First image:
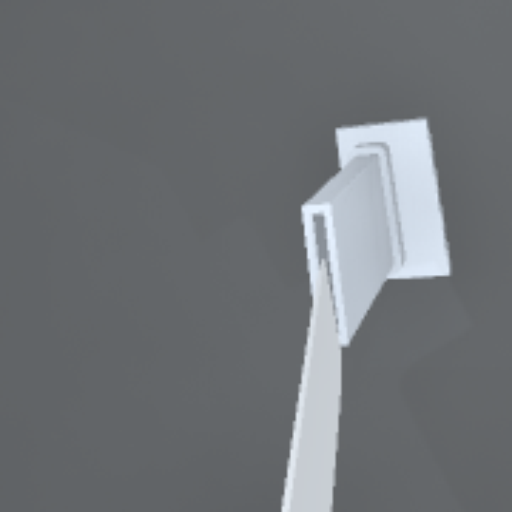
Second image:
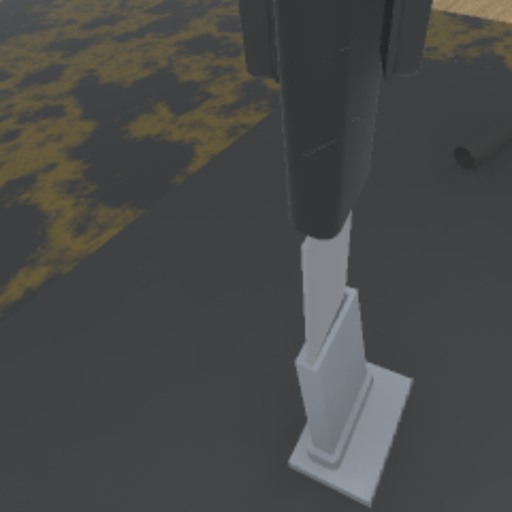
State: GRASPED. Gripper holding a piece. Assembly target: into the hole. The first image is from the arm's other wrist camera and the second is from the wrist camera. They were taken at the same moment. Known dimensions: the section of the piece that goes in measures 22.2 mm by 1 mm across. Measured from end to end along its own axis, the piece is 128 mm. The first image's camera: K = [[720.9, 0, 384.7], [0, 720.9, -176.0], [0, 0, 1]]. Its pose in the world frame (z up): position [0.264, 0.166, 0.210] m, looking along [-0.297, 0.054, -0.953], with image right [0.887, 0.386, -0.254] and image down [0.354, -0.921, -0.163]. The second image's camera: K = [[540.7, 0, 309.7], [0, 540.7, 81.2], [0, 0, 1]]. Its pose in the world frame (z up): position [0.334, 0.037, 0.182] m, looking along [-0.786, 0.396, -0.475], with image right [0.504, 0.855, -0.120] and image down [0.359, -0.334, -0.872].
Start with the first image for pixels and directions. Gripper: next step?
Tilt the piece's back end 15° left and 10° up in the image, pivoting on its tip. Move the piece 3 mm left and 4 mm up in the image. Then slide it straight in.

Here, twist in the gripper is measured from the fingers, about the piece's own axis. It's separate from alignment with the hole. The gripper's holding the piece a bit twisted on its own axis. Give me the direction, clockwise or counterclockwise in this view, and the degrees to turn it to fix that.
Counterclockwise, 27°

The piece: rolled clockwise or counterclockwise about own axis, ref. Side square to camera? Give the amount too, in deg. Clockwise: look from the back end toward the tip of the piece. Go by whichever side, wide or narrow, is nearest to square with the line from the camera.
Counterclockwise, 16°
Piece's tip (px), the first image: [331, 306]
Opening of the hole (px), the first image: [324, 274]
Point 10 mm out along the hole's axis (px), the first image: [308, 295]
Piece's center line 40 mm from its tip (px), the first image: [312, 479]
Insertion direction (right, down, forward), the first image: [0.25, 0.16, 0.95]
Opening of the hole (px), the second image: [328, 324]
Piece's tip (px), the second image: [326, 331]
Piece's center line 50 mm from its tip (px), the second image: [329, 240]
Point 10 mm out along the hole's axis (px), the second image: [324, 300]
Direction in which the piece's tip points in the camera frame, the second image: [0.01, 0.71, 0.71]
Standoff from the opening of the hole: 4 mm
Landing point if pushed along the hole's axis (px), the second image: [328, 341]
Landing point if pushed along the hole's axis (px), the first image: [337, 297]

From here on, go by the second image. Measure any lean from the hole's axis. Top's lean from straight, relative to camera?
17° toward the camera.

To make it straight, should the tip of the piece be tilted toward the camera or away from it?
The tip should be tilted 17° toward the camera.

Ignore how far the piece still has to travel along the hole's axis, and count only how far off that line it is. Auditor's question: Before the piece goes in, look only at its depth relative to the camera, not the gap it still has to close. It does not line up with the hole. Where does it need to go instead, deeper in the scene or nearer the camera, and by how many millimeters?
Deeper in the scene, 5 mm

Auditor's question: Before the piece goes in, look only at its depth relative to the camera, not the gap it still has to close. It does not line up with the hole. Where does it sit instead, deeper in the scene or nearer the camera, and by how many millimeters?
Nearer the camera, 5 mm
